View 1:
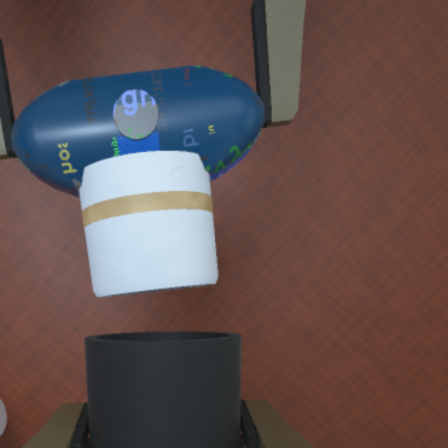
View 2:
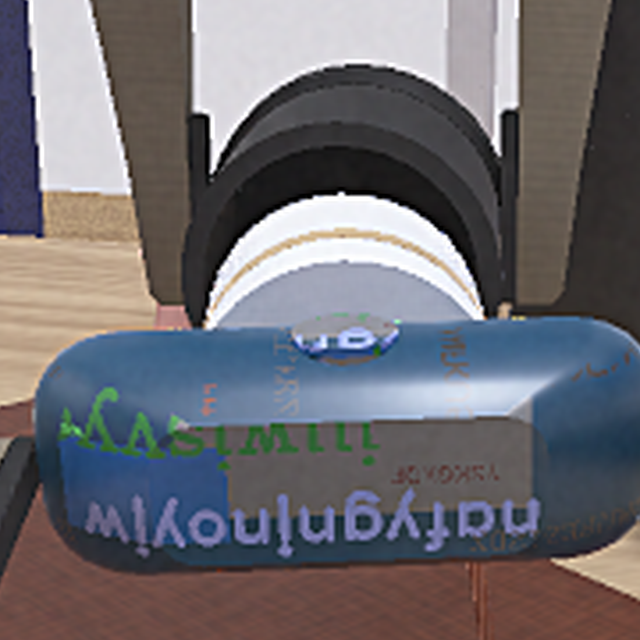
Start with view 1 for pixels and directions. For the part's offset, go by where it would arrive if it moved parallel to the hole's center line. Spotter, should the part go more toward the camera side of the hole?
Yes

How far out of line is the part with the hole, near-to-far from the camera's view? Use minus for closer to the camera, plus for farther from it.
+1.6 mm

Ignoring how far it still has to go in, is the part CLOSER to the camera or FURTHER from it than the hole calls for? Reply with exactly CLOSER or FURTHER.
FURTHER

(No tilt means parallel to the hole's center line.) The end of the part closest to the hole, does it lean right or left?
It leans right.

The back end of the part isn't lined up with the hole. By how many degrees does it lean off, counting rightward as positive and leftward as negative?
-5.4°

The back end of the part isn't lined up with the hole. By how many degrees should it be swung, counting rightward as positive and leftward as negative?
+5.4°

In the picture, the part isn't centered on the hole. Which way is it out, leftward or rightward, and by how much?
Leftward, 1.4 mm

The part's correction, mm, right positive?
1.4 mm

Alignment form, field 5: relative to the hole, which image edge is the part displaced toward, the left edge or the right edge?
Left edge
